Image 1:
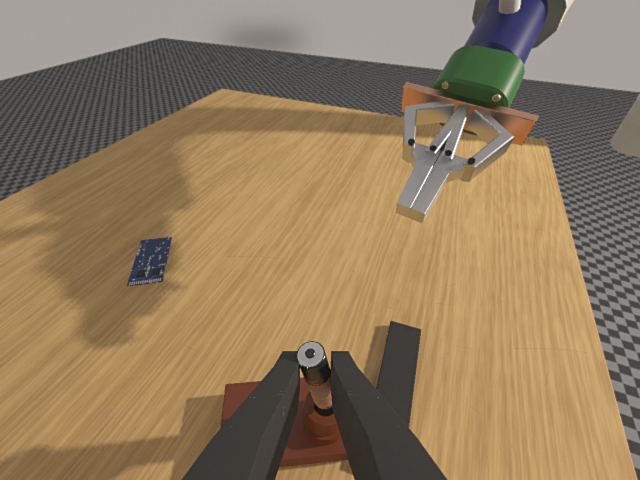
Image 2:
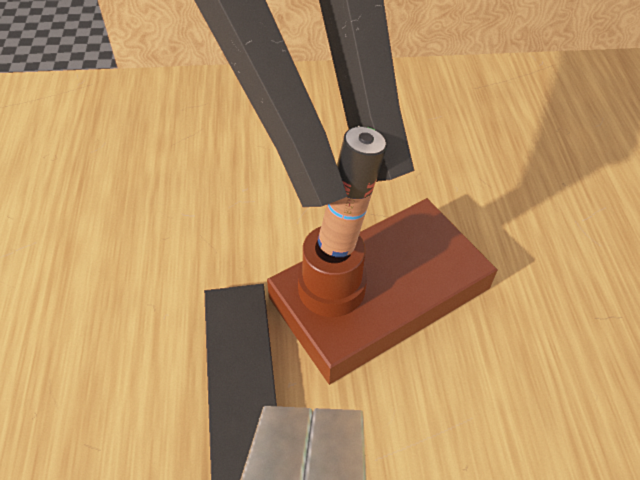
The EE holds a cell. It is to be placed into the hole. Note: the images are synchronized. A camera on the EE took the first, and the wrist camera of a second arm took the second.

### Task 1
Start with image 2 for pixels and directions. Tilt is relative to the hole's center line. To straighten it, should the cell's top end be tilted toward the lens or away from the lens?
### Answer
Toward the lens, 5 degrees.
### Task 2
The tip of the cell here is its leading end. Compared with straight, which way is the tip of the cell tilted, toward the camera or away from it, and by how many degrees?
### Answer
Toward the camera, 5°
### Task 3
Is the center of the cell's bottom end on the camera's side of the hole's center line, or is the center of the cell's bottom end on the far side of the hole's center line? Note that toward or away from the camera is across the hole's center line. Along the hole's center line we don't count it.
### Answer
Camera's side
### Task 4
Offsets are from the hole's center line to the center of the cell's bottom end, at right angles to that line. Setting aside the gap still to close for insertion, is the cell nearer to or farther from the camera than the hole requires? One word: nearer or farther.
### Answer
nearer
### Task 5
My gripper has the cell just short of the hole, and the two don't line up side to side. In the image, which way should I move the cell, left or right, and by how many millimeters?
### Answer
Left, 0.9 mm
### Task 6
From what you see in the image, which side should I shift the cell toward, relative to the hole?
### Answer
The left
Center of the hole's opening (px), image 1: [325, 403]
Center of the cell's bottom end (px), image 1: [325, 396]
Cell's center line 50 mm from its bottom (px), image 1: [310, 354]
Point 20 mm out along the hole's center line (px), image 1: [326, 388]
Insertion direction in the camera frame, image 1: [-0.01, 0.74, 0.67]
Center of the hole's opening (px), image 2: [334, 247]
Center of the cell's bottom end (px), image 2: [336, 242]
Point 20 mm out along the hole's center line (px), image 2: [335, 214]
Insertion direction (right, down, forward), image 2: [-0.03, 0.61, 0.79]
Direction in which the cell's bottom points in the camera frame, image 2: [-0.18, 0.66, 0.73]
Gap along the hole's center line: 5.3 mm
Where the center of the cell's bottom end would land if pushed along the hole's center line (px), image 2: [336, 251]
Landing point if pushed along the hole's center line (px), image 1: [325, 400]
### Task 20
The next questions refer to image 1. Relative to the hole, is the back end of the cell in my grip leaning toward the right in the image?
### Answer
No
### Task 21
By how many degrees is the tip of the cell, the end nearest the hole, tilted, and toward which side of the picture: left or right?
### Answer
10° to the right
